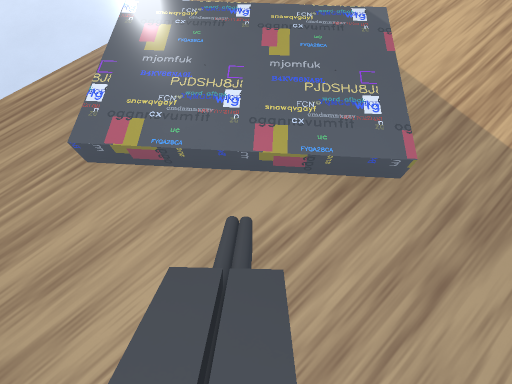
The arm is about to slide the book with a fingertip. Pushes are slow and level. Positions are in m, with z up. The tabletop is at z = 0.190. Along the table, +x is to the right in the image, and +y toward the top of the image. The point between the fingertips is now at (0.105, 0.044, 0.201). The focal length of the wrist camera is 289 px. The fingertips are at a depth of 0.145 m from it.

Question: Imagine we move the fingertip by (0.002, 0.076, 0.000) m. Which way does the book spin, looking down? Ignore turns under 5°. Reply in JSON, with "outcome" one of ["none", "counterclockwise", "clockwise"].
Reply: {"outcome": "none"}

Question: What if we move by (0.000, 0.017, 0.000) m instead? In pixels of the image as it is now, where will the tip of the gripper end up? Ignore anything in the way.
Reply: (240, 204)

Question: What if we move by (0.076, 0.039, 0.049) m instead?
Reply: (423, 107)

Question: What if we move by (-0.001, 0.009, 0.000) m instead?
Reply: (237, 219)
